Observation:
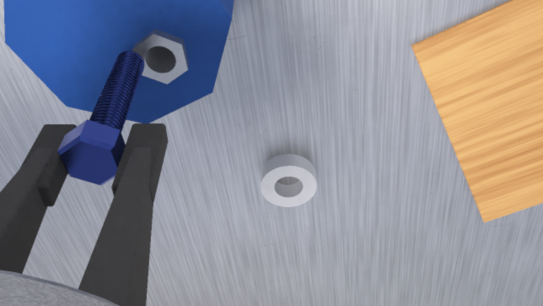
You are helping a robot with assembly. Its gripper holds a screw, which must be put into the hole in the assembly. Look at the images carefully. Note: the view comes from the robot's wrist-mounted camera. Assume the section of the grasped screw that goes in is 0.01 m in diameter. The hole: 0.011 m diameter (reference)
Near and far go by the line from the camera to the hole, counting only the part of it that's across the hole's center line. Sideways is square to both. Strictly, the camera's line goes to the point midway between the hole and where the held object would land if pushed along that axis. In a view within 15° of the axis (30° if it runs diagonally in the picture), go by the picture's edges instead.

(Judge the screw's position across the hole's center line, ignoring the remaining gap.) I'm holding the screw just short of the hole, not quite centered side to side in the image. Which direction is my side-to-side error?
Leftward.
